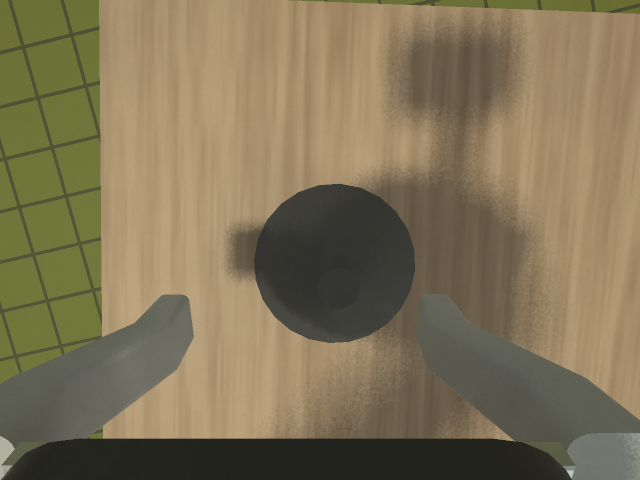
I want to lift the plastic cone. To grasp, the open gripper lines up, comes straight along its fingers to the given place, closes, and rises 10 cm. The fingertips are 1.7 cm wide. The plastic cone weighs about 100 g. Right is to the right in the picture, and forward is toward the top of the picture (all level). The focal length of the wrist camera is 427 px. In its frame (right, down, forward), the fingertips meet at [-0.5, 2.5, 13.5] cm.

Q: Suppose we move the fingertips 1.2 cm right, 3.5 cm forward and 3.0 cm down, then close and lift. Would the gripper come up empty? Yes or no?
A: Yes

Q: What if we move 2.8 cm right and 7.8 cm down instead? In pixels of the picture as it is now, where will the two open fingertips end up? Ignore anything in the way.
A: [295, 274] and [439, 274]

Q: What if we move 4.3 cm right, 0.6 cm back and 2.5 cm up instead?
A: [329, 369] and [607, 369]
